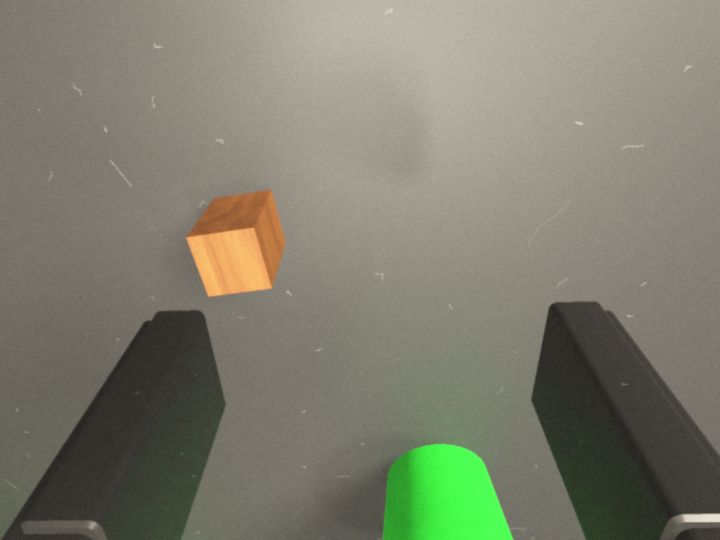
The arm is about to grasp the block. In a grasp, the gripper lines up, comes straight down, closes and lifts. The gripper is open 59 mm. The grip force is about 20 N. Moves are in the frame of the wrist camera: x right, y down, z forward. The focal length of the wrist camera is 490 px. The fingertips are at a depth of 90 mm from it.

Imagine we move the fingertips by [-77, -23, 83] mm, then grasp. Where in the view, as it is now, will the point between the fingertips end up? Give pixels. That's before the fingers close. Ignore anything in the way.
[150, 250]

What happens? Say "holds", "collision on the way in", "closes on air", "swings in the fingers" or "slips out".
collision on the way in

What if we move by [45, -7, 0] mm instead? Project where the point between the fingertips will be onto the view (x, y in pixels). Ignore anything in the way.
[619, 320]
